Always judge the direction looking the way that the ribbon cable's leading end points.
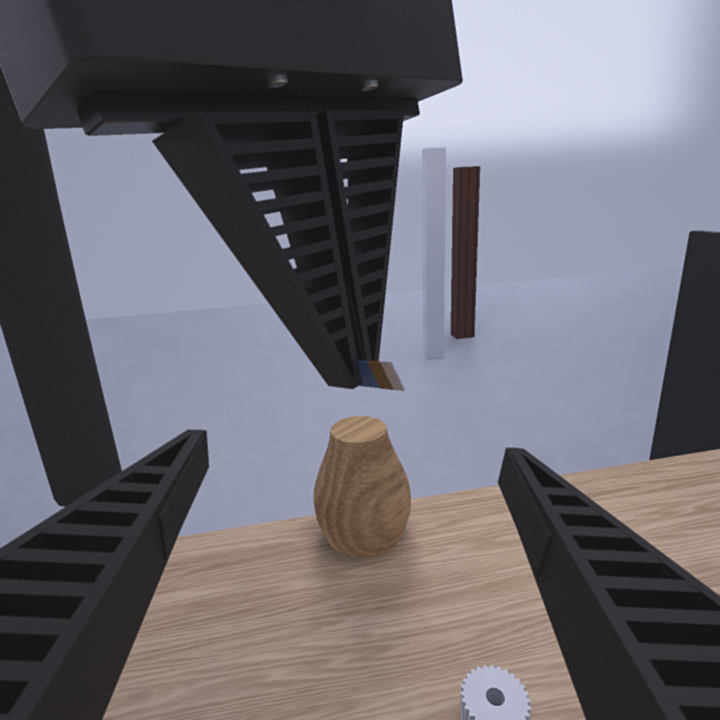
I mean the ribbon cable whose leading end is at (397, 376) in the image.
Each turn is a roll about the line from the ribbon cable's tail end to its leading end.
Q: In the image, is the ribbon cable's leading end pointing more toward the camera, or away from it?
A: Toward

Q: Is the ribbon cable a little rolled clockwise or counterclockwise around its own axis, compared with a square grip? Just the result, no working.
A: Clockwise

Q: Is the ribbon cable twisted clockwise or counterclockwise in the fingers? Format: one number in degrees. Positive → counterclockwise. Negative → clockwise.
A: -17
